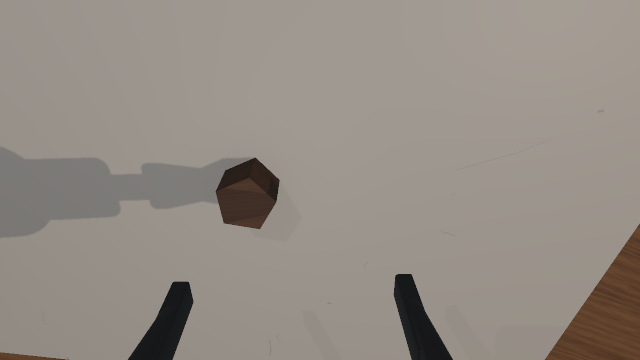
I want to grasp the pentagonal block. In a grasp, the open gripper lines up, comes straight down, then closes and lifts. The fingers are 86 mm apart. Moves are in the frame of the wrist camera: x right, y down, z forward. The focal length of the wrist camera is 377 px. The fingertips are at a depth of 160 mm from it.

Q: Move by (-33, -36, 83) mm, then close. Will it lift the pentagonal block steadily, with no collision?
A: Yes.

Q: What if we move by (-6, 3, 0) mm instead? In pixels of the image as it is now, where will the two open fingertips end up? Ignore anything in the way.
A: (178, 298) and (380, 291)
